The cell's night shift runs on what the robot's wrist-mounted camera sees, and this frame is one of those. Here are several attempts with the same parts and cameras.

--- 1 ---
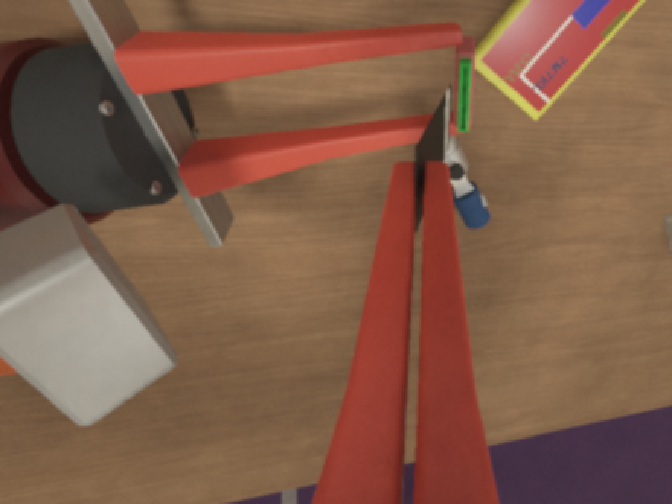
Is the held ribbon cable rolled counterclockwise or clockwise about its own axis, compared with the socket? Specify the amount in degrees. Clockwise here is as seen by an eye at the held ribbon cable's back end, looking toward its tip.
0 deg
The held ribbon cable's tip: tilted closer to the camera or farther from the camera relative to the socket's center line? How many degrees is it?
11 deg farther
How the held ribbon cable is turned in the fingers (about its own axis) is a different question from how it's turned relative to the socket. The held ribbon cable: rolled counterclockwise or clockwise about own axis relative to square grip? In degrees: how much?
1 deg clockwise
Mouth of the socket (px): (463,100)
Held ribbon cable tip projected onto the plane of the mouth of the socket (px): (449,110)
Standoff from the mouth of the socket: 0.52 cm

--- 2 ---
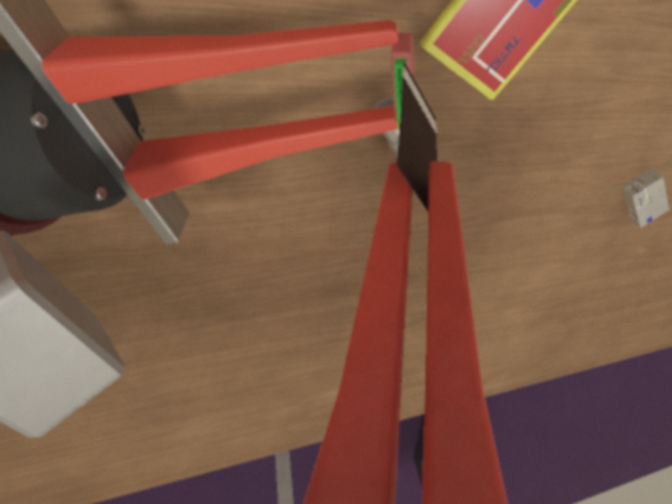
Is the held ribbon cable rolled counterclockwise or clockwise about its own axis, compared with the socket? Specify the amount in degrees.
25 deg counterclockwise
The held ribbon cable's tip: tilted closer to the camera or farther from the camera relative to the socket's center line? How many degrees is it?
3 deg farther
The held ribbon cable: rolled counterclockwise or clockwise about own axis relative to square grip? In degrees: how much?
25 deg counterclockwise
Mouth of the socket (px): (401,99)
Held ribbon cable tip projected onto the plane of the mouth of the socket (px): (420,82)
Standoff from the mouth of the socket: 0.59 cm

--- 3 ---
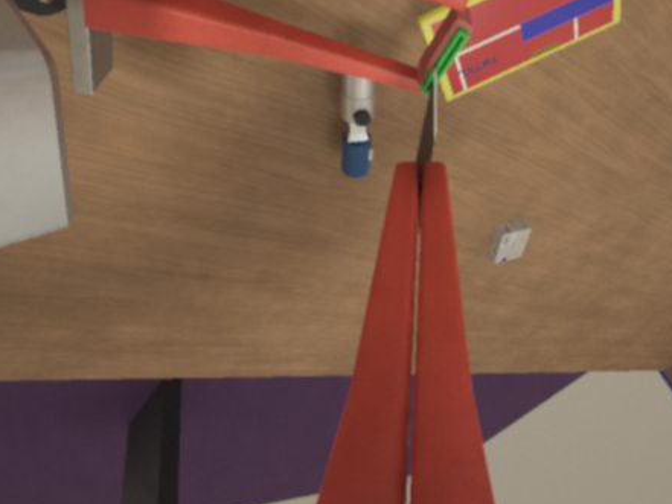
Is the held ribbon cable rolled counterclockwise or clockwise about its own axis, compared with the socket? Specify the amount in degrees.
30 deg counterclockwise
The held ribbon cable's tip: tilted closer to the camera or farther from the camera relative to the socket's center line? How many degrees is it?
5 deg farther
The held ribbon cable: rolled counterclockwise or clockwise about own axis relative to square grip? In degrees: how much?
0 deg
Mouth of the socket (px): (443,65)
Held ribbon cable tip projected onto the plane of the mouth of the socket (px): (436,77)
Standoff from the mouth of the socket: 1.27 cm

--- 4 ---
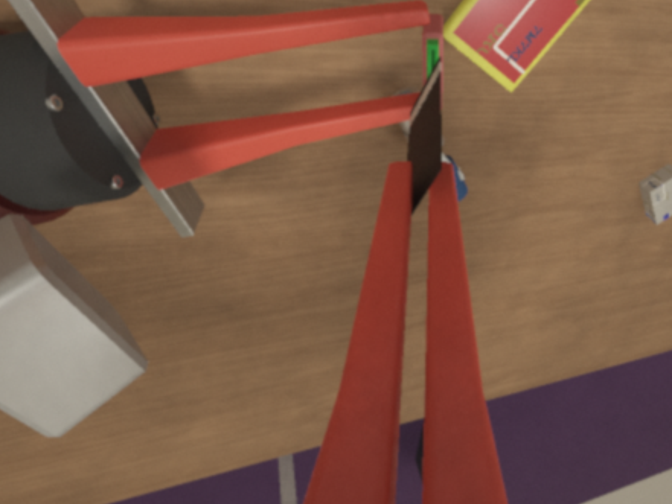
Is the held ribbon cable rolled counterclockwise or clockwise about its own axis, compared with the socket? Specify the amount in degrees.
26 deg clockwise
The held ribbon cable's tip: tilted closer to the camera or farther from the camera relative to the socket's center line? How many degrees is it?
0 deg
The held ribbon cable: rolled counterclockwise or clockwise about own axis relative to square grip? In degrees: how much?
26 deg clockwise
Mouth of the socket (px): (432,82)
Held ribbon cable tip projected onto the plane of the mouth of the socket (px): (425,80)
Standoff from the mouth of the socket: 0.29 cm

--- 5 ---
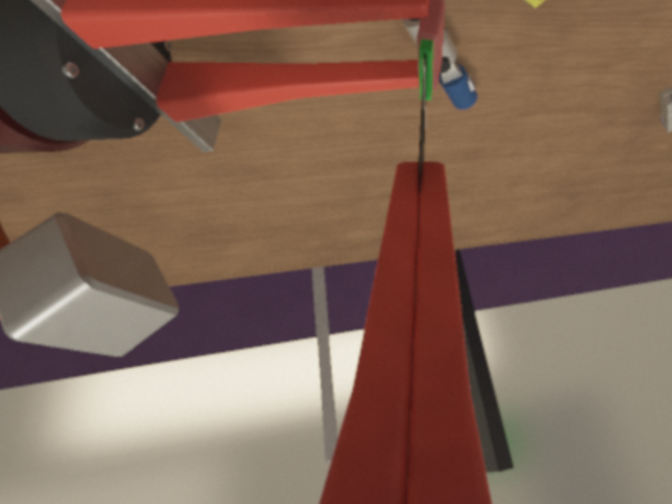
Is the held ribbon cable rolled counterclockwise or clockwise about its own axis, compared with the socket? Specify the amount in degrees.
3 deg counterclockwise
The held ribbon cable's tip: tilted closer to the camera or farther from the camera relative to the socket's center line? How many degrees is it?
24 deg farther
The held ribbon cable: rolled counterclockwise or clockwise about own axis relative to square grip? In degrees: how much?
0 deg
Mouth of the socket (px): (425,78)
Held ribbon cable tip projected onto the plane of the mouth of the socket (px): (426,74)
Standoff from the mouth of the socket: 0.47 cm

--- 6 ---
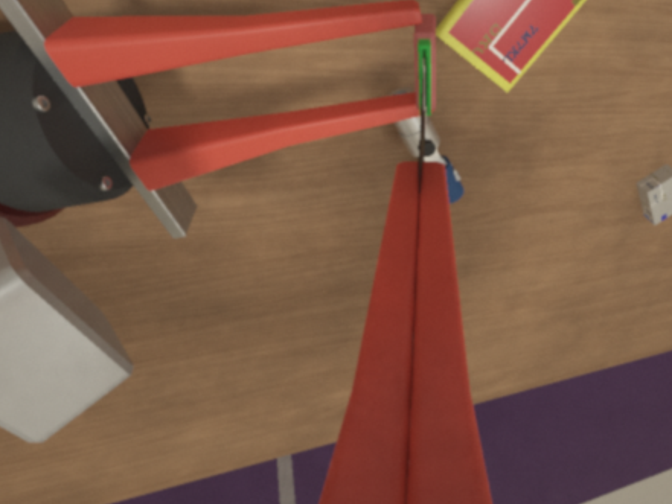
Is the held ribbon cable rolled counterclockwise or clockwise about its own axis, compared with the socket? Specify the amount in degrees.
0 deg
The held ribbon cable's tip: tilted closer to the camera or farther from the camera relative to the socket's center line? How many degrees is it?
0 deg
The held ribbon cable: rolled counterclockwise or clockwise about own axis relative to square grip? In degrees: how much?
0 deg
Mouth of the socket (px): (424,82)
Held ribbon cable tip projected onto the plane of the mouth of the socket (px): (424,82)
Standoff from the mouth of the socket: 0.15 cm

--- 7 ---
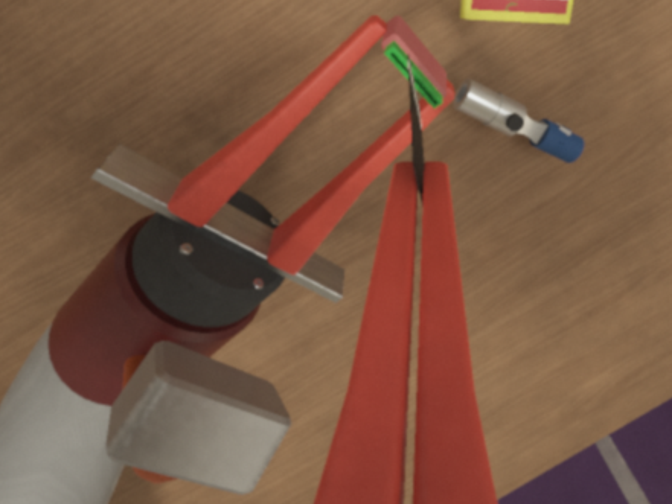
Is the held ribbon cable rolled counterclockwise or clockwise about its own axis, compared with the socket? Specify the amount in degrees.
29 deg clockwise
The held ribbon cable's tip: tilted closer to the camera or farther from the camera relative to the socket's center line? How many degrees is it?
1 deg farther
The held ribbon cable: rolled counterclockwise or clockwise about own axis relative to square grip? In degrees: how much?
8 deg counterclockwise
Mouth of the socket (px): (414,79)
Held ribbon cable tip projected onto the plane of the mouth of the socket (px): (414,80)
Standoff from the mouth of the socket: 0.38 cm
